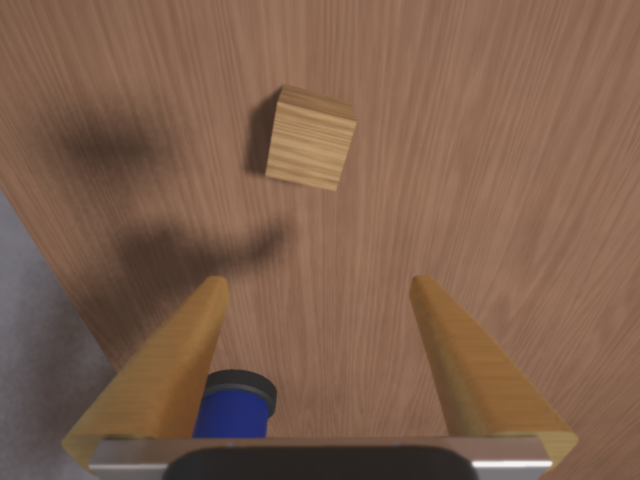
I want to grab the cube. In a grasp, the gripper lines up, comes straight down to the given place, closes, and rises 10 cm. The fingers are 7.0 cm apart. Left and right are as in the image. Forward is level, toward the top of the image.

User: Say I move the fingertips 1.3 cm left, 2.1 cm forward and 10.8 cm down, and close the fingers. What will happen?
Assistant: It's held firmly, and lifts cleanly.
